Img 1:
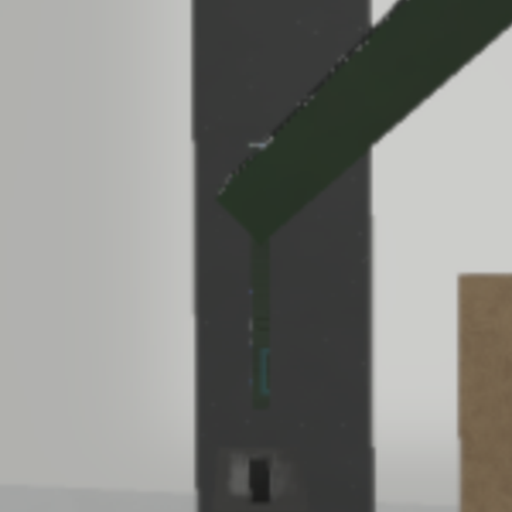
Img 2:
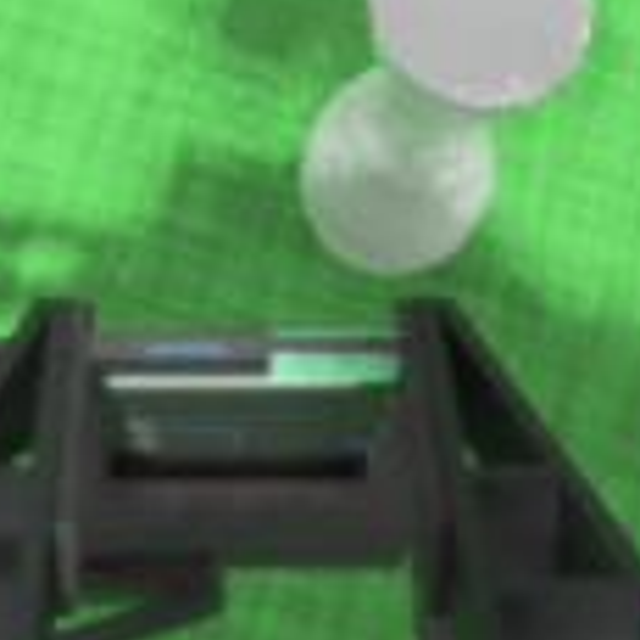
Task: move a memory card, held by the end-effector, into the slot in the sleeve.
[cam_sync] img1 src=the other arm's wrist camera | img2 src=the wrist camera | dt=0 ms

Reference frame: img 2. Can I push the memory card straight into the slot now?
Yes. It's lined up and straight, so push it straight in.

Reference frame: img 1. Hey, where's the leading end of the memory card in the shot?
(259, 389)

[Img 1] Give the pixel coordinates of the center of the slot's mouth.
(259, 476)

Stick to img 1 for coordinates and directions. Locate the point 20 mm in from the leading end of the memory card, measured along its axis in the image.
(259, 237)

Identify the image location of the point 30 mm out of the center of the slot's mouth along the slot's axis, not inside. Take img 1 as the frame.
(259, 250)

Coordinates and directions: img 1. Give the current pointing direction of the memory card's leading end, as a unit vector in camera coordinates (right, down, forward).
[0.00, 0.99, 0.10]

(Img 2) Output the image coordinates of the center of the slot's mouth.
(238, 463)

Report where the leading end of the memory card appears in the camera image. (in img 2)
(239, 436)

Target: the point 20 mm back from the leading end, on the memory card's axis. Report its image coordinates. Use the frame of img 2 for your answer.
(243, 382)

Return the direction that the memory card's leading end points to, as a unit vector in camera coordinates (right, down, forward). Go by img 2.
[0.01, 0.46, 0.89]

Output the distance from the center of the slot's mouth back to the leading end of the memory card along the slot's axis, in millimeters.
11.7 mm

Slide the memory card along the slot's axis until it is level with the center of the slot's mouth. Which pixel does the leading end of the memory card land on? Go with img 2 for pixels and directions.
(238, 463)

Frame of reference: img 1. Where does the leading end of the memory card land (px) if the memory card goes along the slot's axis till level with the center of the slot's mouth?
(259, 476)
